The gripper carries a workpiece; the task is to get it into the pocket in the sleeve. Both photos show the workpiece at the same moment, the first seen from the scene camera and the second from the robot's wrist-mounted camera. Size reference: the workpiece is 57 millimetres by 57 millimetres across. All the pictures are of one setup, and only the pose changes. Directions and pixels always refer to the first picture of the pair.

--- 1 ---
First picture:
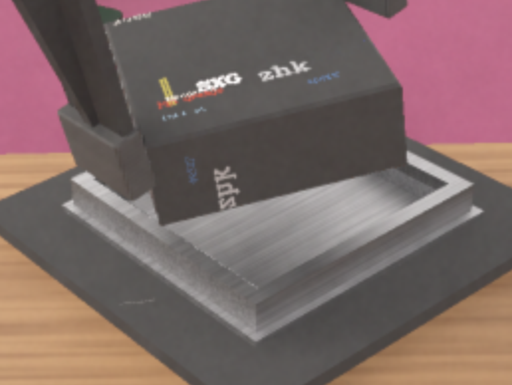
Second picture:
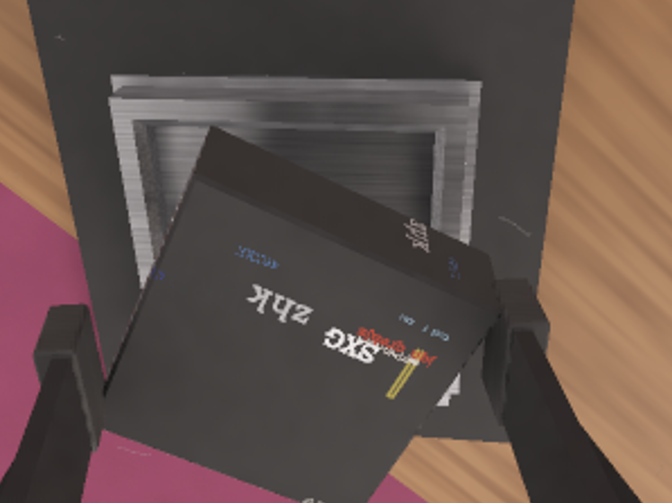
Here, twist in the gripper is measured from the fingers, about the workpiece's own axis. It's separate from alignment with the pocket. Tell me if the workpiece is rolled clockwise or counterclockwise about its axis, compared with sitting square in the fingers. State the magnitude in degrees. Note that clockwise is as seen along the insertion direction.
clockwise, 28°

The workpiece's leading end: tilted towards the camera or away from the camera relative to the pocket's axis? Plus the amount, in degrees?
away, 5°

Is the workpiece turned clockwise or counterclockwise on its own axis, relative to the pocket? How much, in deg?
clockwise, 28°

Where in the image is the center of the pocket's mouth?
(268, 181)

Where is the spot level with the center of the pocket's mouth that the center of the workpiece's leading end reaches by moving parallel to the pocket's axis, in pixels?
(255, 181)

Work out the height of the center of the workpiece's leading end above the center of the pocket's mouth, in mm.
15 mm

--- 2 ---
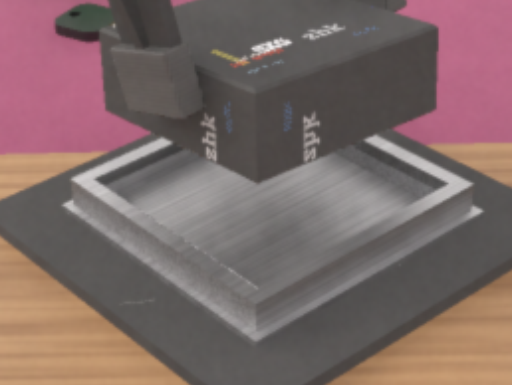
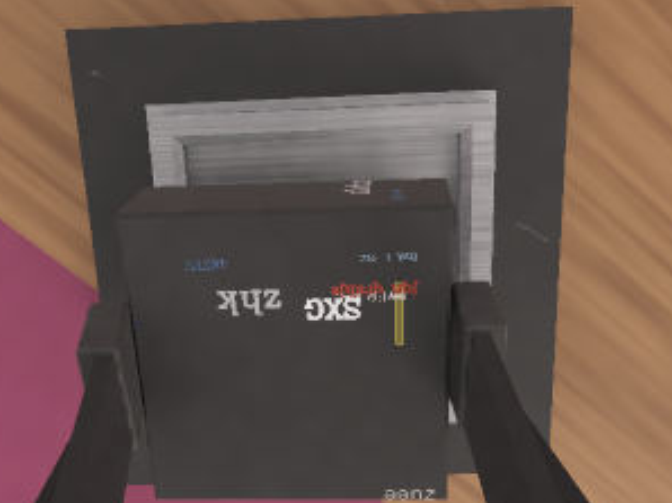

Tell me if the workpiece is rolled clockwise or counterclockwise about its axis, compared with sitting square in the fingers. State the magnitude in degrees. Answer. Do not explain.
0°

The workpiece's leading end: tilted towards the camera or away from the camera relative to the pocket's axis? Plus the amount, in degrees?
towards, 6°

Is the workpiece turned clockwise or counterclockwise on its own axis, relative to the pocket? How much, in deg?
0°

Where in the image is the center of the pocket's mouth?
(268, 181)

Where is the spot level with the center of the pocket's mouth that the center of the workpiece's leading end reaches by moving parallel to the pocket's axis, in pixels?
(269, 164)

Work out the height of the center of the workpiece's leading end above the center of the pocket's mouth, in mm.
15 mm

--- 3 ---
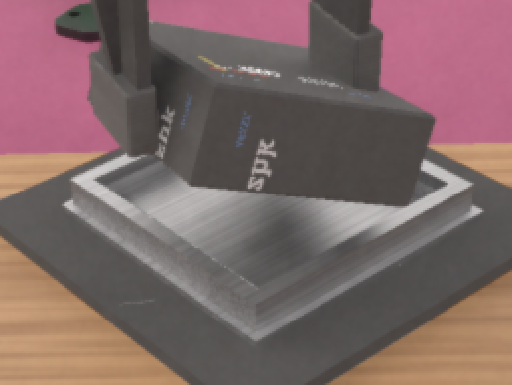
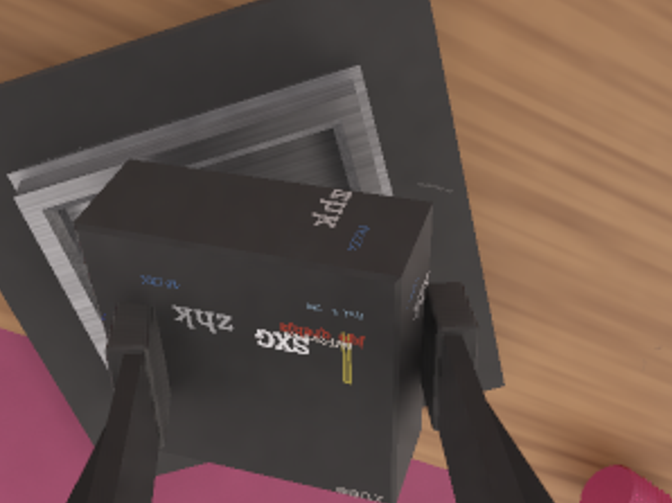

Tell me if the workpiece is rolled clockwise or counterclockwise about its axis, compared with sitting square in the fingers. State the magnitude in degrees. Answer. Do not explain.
counterclockwise, 1°

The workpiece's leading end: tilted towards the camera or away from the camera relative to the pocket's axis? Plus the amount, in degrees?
towards, 17°

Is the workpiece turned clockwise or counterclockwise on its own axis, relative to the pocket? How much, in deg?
clockwise, 14°

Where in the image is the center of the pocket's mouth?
(268, 181)

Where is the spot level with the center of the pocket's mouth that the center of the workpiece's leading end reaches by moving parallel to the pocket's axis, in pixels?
(243, 204)

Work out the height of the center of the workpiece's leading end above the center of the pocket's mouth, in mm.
14 mm

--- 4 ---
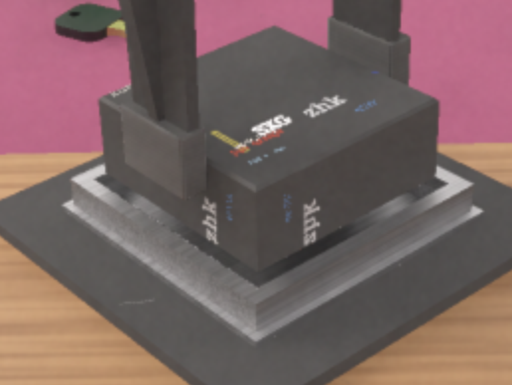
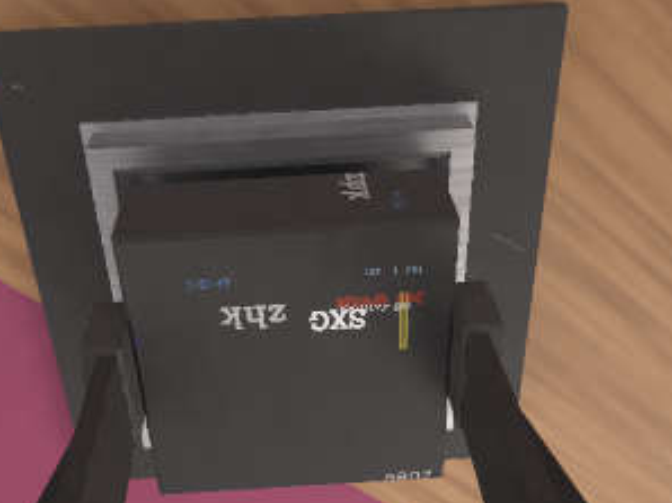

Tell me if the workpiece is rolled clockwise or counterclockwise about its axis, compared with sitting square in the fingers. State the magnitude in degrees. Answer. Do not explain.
0°

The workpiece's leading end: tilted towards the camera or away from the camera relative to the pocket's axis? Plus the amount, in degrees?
0°

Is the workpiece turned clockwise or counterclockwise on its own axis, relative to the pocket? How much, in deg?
0°

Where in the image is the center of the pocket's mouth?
(268, 181)

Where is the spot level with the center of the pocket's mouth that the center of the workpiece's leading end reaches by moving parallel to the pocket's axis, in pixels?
(268, 181)

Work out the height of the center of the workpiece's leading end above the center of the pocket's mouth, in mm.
1 mm

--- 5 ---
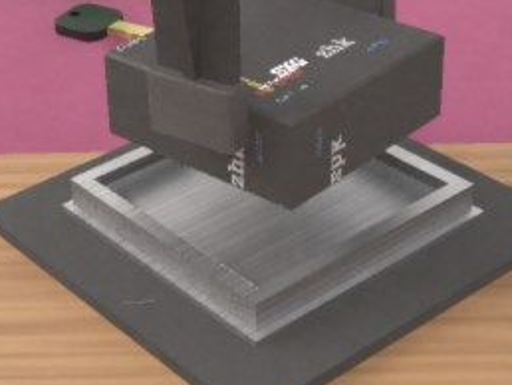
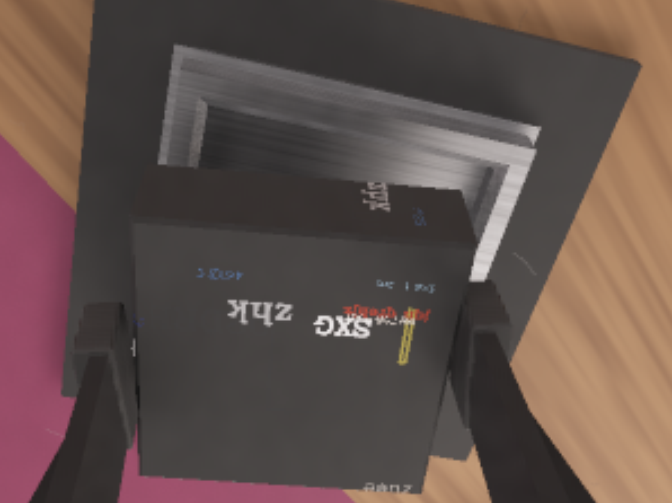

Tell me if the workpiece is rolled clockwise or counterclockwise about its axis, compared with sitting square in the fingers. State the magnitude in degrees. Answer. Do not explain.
clockwise, 7°

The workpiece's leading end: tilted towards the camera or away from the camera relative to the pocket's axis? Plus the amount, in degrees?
towards, 2°

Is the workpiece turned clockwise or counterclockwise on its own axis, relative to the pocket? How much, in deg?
counterclockwise, 8°

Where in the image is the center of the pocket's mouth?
(268, 181)

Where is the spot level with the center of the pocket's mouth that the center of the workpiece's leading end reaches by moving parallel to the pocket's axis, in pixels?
(276, 168)

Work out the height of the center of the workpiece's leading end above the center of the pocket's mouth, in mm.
12 mm
